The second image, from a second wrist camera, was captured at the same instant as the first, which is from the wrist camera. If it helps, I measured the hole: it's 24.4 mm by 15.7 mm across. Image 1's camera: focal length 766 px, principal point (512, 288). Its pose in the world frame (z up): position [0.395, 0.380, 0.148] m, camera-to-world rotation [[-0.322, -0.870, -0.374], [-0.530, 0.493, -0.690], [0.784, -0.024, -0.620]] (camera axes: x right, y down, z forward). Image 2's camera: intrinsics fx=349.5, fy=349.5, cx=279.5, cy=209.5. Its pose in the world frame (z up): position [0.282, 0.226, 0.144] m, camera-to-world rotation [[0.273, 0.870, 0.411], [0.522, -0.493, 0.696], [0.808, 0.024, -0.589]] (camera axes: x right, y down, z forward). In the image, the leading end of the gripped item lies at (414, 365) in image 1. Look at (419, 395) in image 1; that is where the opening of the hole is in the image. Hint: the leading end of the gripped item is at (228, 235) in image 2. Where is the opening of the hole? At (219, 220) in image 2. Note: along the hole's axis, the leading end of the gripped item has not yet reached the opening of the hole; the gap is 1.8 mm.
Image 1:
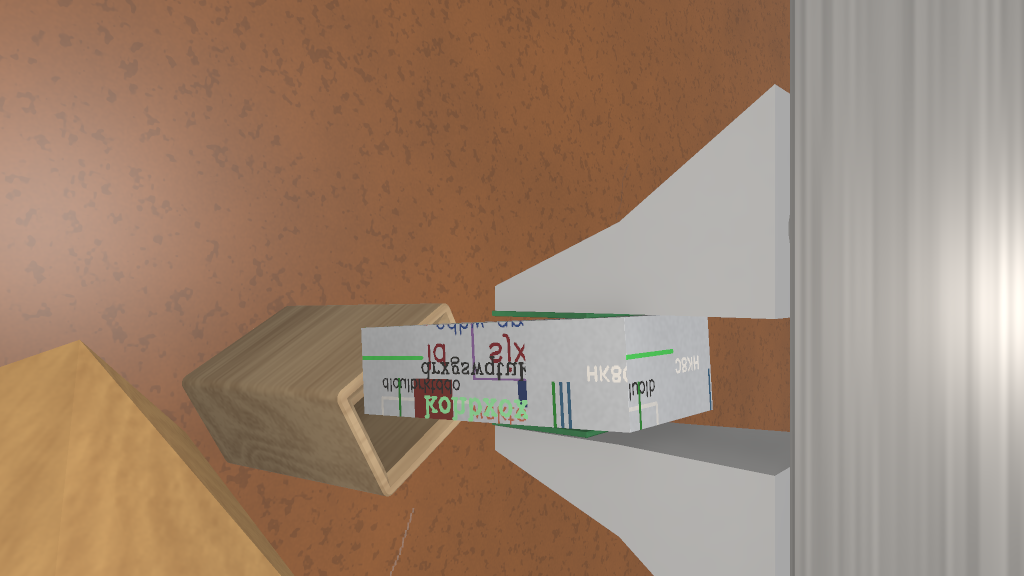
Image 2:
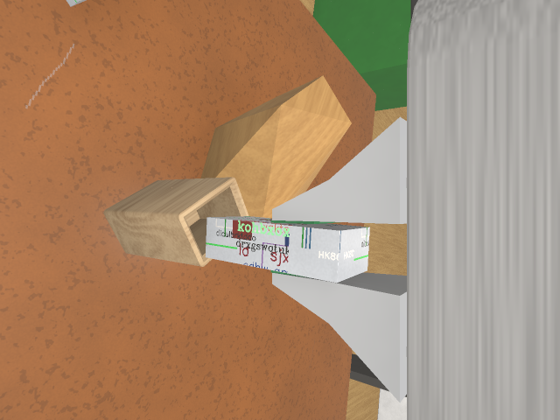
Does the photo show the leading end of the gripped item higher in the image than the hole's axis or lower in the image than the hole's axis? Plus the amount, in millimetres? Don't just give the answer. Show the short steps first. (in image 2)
Tip at (228, 235), hole at (219, 220)
Gap along the axis ≈ 1.8 mm
Pushed straight in, it lands at (225, 235)
Its miss has a component of 14.6 px toward the bottom of the picture
Scale that way ≈ 2.67 px/mm
Offset = 14.6 / 2.67 = 5.5 mm
Final answer: 5.5 mm lower
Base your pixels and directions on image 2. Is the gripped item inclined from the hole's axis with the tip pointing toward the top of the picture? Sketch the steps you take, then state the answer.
Tip at (228, 235)
50 mm back along its center line: (353, 252)
If it were straight, that would be at (351, 246)
The difference has a component of 5.6 px toward the bottom of the picture
At about 3.42 px/mm, that's 5.6 / 3.42 = 1.6 mm
Its back end leans asin(1.6 / 50) = 2° that way, so its tip points toward the top of the picture
Final answer: Yes
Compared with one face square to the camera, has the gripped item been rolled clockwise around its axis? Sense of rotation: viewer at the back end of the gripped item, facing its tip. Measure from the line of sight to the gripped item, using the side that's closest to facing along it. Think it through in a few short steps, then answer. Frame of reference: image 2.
Across its tip, its midline runs from (227, 253) to (229, 216)
Square to the camera, that would run from (225, 254) to (231, 216)
So it's rolled about 9° counterclockwise
Final answer: No
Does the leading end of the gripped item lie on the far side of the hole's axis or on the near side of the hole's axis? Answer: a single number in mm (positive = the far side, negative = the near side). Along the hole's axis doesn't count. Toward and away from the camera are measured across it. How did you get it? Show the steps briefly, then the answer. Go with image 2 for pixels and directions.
Image 2: tip at (228, 235), hole at (219, 220)
Image 1: tip at (414, 365), hole at (419, 395)
Let g be the gap along the axis, d the offset away from image 2's camera, and s the offset downward in image 2
s ≈ 5.5 mm
In image 2 it looks 3.7 mm out along the axis: 0.7 g + 0.72 d - 0.02 s = 3.7
In image 1 it looks -1.5 mm out along the axis: 0.71 g - 0.7 d - 0.05 s = -1.5
Solving: g = 1.8 mm, d = 3.6 mm
Final answer: 3.6
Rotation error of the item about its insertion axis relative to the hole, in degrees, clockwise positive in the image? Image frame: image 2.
+30
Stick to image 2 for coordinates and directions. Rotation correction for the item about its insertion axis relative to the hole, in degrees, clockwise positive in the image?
-30
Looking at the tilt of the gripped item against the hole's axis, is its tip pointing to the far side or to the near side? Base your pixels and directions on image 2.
Near side
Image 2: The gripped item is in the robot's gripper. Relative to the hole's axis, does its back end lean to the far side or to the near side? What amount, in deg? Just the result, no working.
2° to the far side
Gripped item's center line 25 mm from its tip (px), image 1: (524, 366)
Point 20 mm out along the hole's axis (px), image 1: (506, 403)
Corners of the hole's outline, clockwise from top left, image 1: (356, 400), (444, 323), (472, 391), (392, 474)
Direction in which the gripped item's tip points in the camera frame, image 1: [-0.77, 0.06, 0.64]
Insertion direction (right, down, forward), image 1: [-0.78, 0.02, 0.62]
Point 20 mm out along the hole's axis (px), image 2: (261, 222)
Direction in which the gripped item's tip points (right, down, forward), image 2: [-0.82, -0.06, 0.57]
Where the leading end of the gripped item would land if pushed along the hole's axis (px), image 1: (406, 364)
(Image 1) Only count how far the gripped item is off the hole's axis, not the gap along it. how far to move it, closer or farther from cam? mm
farther, 3.8 mm
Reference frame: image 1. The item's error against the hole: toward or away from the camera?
Toward
